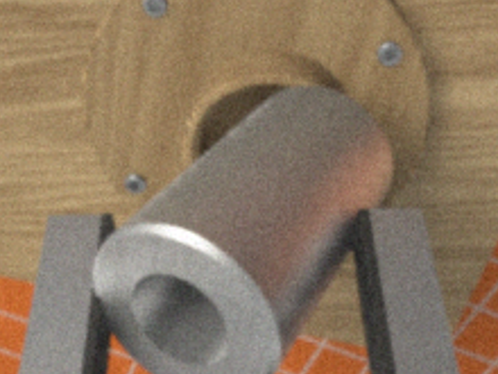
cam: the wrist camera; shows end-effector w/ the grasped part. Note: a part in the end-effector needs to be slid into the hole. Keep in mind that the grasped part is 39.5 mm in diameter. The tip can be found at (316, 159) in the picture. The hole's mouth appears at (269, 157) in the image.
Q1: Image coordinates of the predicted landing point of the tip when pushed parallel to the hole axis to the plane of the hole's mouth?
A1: (316, 138)

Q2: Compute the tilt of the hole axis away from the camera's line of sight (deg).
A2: 29°

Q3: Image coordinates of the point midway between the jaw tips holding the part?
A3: (235, 226)

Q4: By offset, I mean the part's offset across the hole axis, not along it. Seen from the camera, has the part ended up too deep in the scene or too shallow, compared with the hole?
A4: Too shallow

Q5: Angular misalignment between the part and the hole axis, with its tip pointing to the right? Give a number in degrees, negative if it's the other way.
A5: +22

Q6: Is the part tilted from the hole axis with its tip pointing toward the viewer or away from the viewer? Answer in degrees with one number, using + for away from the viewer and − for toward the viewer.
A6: +1

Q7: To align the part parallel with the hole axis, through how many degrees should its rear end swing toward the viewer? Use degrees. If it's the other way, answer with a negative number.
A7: -1

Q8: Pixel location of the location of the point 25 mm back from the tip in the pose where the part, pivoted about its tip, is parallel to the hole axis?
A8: (317, 213)

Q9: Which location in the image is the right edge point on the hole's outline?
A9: (341, 160)

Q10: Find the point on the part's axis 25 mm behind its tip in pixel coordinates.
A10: (276, 206)

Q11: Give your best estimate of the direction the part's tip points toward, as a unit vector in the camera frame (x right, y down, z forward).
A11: [0.45, -0.49, 0.75]
